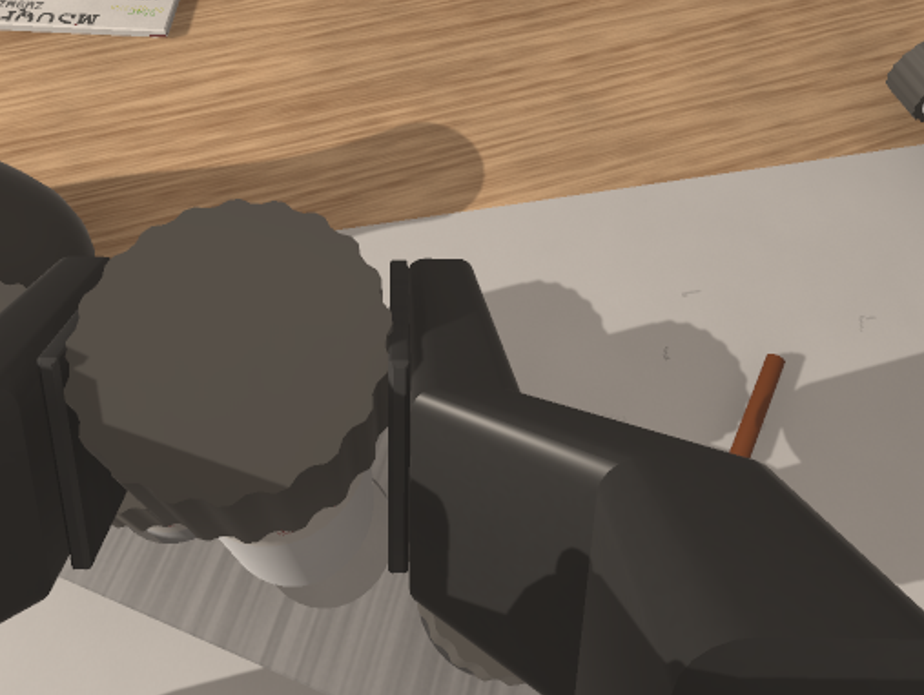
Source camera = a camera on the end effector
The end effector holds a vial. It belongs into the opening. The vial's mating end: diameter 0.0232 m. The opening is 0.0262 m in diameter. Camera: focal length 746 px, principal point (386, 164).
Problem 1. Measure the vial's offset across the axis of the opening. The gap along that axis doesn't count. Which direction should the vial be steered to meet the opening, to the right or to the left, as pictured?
It should be steered to the right.
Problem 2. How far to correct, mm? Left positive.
-2 mm
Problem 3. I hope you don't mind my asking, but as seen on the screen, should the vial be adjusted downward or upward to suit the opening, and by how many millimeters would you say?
Upward, 2 mm
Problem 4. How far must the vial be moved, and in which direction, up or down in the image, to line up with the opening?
2 mm up
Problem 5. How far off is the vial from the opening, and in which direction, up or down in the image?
2 mm down
